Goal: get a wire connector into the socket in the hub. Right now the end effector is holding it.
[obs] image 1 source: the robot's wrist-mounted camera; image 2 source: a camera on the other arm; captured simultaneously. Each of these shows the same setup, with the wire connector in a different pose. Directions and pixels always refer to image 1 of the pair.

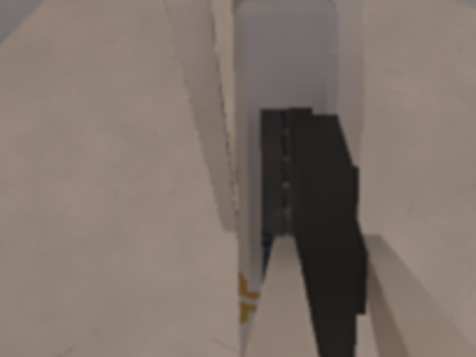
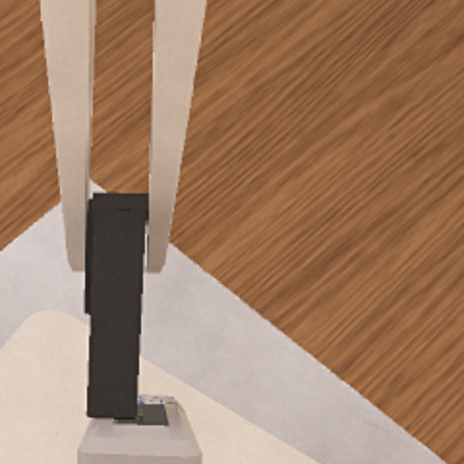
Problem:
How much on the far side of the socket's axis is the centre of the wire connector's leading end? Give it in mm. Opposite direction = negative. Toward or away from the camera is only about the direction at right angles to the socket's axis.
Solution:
1.0

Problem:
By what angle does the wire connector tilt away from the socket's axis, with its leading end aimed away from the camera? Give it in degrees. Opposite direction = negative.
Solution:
2.7

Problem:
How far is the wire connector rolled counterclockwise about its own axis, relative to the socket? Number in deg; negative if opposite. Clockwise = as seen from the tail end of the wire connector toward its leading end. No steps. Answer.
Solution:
0.0

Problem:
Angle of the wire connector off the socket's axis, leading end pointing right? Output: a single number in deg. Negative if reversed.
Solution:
0.3
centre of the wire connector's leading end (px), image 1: x=313, y=206

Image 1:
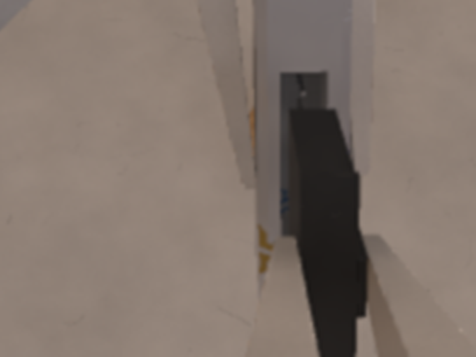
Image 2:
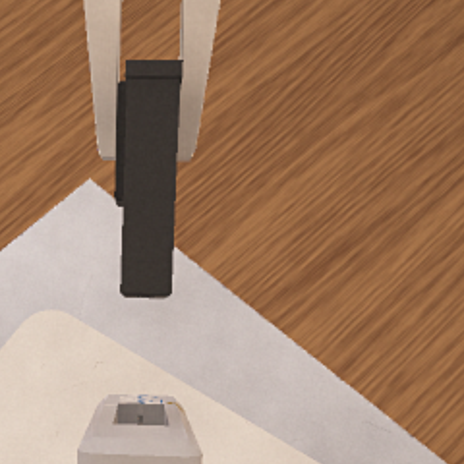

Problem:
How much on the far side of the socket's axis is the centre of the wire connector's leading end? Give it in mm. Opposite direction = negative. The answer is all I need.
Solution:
0.0

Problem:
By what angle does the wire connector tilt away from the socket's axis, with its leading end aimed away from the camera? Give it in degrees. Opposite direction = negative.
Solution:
0.0

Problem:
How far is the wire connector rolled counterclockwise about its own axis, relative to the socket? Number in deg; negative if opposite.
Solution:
0.0

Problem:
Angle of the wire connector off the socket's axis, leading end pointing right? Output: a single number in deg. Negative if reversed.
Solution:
0.0
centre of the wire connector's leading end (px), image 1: x=311, y=199

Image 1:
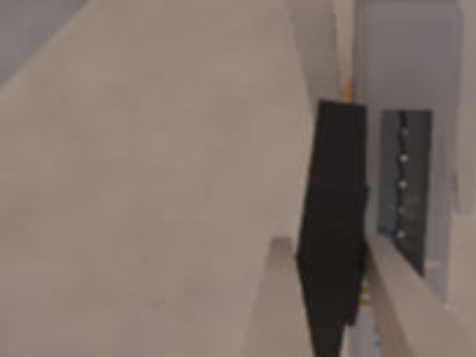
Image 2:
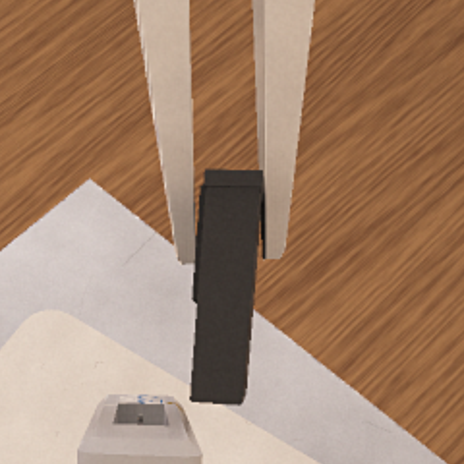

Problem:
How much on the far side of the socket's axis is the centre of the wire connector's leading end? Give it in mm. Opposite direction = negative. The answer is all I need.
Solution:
-4.1

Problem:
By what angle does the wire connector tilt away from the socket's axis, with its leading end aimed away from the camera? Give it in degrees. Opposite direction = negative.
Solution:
-1.8

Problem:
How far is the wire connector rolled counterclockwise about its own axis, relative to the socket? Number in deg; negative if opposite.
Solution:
-7.3

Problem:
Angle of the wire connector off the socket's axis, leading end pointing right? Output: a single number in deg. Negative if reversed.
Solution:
2.2
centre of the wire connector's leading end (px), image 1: x=328, y=190
